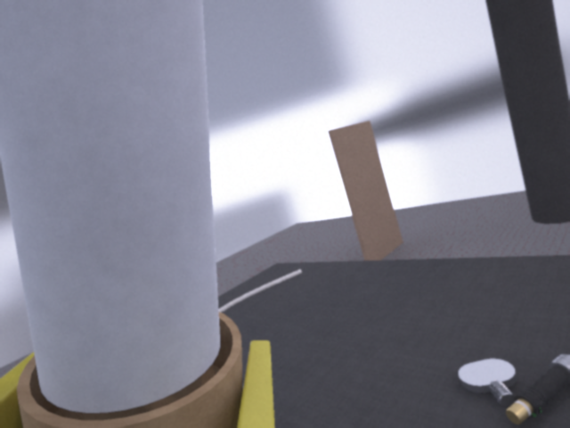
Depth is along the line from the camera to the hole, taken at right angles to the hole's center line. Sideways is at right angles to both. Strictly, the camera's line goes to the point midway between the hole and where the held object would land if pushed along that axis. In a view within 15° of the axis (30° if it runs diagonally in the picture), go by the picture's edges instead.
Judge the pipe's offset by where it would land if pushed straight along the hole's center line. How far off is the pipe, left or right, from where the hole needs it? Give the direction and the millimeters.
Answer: 1 mm left
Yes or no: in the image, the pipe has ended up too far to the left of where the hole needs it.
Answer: Yes
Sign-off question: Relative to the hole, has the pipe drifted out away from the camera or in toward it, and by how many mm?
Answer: In toward the camera, 2 mm
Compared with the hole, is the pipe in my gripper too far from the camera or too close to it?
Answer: It's too close to the camera.
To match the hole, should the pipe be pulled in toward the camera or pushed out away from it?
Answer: Pushed out
